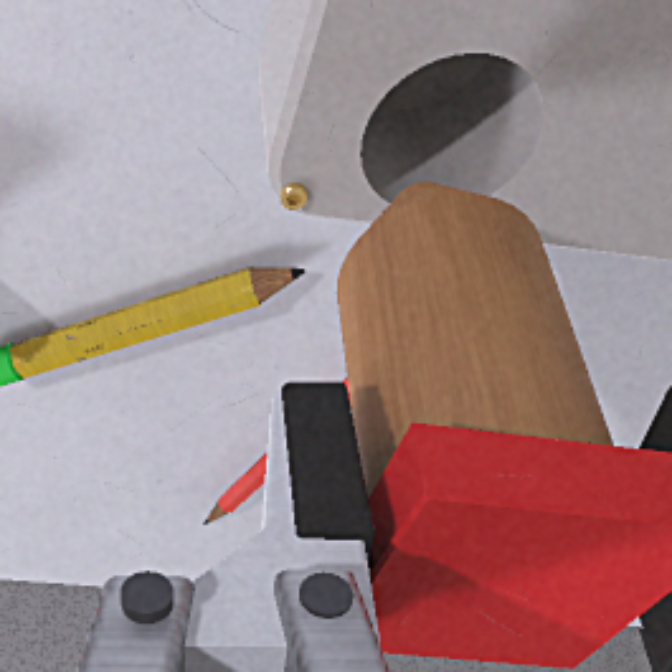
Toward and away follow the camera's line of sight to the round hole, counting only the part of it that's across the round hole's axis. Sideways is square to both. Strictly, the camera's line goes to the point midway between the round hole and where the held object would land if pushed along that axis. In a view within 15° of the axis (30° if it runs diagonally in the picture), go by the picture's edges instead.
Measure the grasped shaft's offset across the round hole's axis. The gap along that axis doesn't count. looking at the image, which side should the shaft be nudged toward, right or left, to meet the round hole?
right
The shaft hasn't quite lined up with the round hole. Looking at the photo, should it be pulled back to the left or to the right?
It should be pulled back to the right.
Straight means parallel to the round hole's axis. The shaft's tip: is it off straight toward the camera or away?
Away, by 2°.
